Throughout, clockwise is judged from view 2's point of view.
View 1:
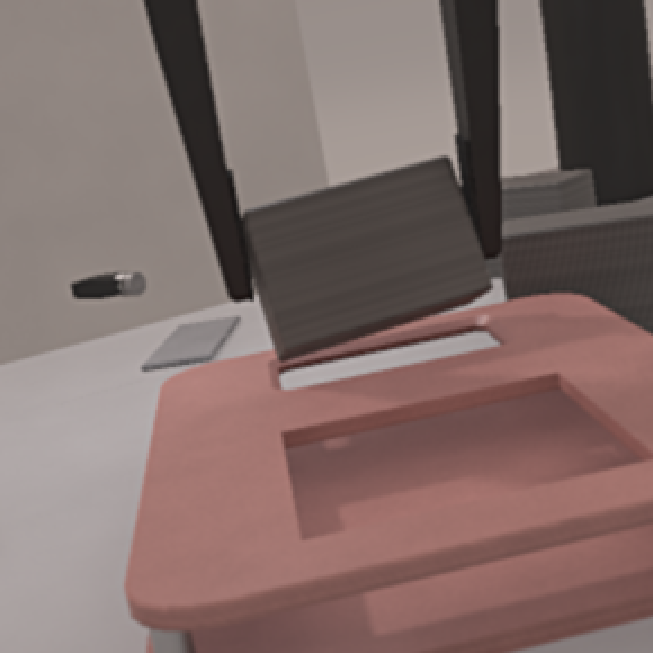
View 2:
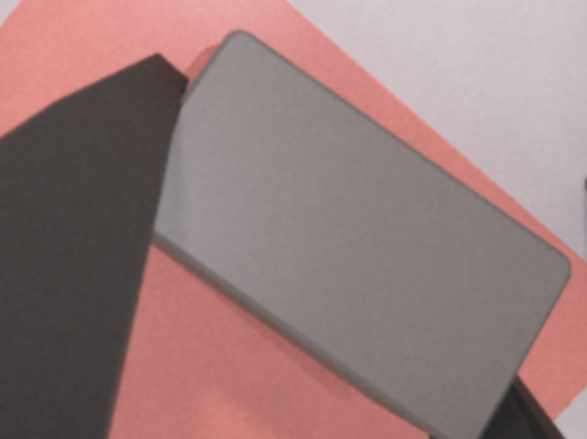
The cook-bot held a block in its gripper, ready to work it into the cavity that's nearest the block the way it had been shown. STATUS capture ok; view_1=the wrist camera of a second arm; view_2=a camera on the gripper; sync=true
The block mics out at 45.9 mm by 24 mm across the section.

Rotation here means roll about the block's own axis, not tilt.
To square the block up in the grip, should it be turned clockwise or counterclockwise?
Clockwise

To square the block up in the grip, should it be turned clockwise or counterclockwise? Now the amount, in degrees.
Clockwise, 5°
